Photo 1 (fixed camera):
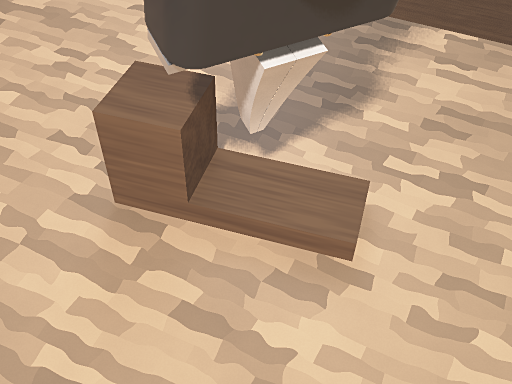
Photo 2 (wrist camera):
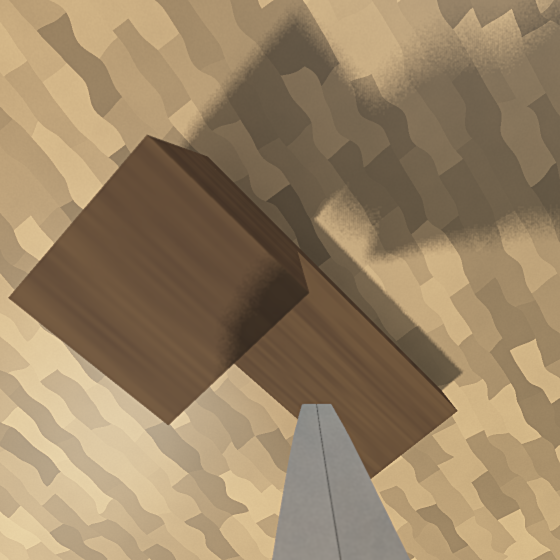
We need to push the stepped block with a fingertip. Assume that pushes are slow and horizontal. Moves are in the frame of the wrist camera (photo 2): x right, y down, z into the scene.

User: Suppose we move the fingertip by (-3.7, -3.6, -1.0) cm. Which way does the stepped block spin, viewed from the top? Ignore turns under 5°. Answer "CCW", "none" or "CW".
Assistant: none

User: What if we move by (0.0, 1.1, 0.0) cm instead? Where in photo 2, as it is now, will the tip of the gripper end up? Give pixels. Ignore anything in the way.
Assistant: (315, 453)

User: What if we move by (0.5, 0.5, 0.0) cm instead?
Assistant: (333, 432)
